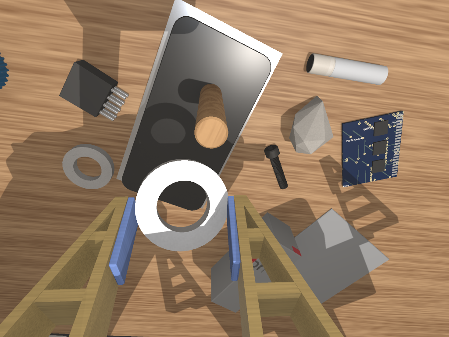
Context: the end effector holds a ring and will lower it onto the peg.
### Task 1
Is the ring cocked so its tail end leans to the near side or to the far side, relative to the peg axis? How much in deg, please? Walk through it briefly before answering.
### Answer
Leading end at (182, 202)
10 mm back along its center line: (185, 210)
If it were straight, that would be at (179, 220)
The difference has a component of 9.1 px to the near side
At about 2.56 px/mm, that's 9.1 / 2.56 = 3.6 mm
Its tail end leans asin(3.6 / 10) = 21° that way, so its leading end points to the far side
So: Near side, 21 degrees
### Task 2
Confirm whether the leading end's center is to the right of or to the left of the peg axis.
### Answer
Left
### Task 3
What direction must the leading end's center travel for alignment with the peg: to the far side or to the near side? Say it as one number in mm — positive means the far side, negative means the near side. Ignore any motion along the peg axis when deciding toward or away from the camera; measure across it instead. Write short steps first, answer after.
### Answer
Leading end at (182, 202), peg at (211, 133)
Gap along the axis ≈ 8.3 mm
Pushed straight on, it lands at (184, 189)
Its miss has a component of 58.5 px to the far side
Scale that way ≈ 2.51 px/mm
Offset = 58.5 / 2.51 = 23.3 mm
So: -23.3
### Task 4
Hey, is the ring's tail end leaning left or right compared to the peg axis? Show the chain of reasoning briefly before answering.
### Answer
Leading end at (182, 202)
10 mm back along its center line: (185, 210)
If it were straight, that would be at (179, 220)
The difference has a component of 5.1 px right
At about 3.21 px/mm, that's 5.1 / 3.21 = 1.6 mm
Its tail end leans asin(1.6 / 10) = 9° that way, so its leading end points left
So: Right
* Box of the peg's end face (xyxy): [196, 119, 226, 147]
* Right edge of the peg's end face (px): (226, 135)
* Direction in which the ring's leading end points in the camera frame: [-0.24, -0.13, 0.96]
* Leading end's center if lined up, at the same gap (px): (211, 143)
